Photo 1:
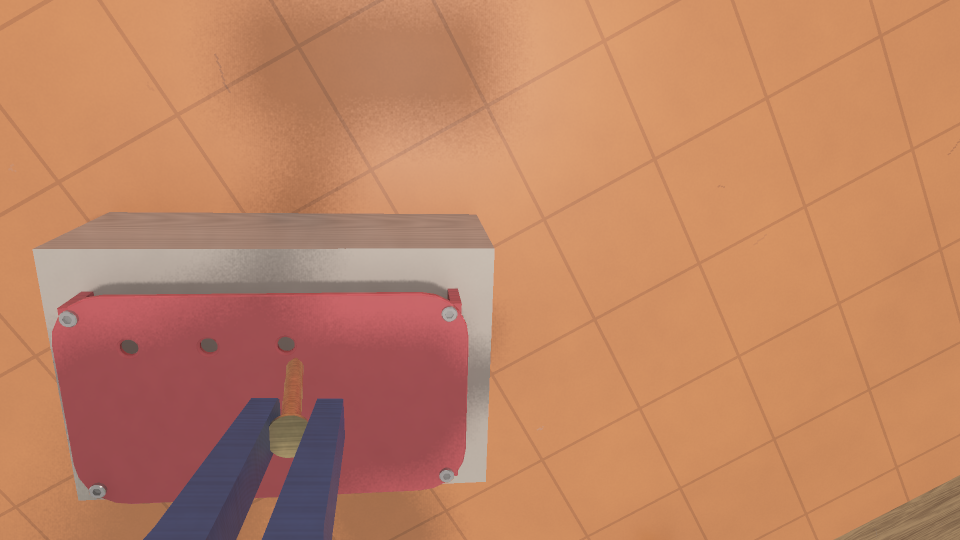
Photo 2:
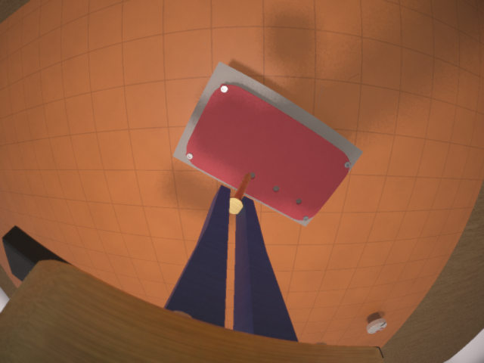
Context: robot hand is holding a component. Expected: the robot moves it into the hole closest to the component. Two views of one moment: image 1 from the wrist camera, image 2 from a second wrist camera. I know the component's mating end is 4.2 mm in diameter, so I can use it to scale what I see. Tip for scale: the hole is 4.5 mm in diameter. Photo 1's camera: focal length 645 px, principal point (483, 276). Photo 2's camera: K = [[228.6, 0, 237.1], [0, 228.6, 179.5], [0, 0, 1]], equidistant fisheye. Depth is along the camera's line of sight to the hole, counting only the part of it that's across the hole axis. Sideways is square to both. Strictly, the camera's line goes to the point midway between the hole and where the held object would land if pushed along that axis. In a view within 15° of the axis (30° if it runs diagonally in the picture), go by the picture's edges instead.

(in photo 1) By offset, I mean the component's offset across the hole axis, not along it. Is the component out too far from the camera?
Yes
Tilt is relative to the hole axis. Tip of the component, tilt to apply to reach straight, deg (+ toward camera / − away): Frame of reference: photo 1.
6°
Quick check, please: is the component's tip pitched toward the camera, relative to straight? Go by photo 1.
No
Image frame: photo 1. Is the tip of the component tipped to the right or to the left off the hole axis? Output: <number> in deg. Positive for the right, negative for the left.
-5
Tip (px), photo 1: (295, 358)
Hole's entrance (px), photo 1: (285, 345)
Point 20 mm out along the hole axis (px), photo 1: (271, 379)
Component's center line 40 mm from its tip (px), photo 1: (290, 427)
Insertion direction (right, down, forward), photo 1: [-0.12, -0.30, 0.95]
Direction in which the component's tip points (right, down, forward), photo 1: [-0.25, -0.23, 0.94]
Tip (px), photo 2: (249, 172)
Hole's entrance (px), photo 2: (252, 175)
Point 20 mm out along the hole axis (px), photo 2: (251, 189)
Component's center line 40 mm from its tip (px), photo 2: (235, 202)
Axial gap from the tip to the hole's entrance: 3.1 mm
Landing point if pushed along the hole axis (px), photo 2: (249, 171)
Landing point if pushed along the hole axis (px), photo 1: (297, 353)
